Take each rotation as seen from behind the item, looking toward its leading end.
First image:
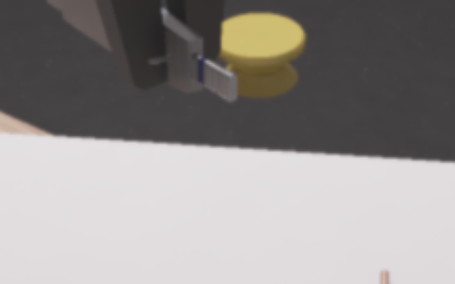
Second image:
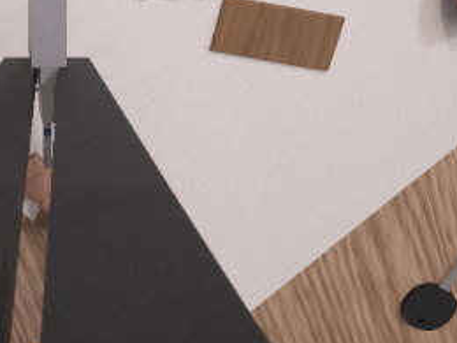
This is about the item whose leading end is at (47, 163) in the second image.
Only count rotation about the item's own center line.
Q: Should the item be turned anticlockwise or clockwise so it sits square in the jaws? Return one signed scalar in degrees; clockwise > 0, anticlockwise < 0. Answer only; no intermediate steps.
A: 6.9
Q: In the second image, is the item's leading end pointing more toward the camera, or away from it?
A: Away
